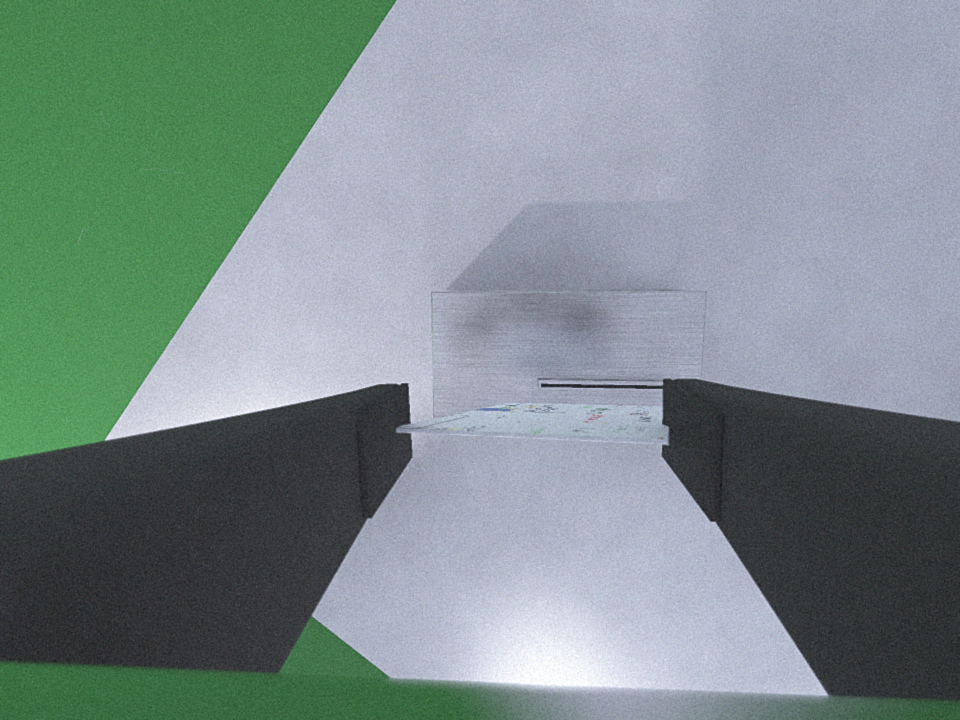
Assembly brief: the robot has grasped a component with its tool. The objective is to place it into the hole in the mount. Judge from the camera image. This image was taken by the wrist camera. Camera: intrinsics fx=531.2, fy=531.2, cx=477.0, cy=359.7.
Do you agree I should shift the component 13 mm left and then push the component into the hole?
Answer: No. That move goes the wrong way. Swing the component's tail end 14° right and 9° down in the image, pivoting on its tip. Move the component 13 mm right. Then slide it straight in.
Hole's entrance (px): [608, 386]
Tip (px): [584, 405]
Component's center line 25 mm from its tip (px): [572, 411]
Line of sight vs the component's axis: 9°
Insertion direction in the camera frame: [0.10, -0.15, 0.98]
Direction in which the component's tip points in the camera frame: [0.34, 0.01, 0.94]
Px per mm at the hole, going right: 2.5
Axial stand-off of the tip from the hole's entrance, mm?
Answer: Hard to tell when looking along the axis: about 25 to 49 mm. A look from the side would help.
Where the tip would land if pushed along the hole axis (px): [575, 384]
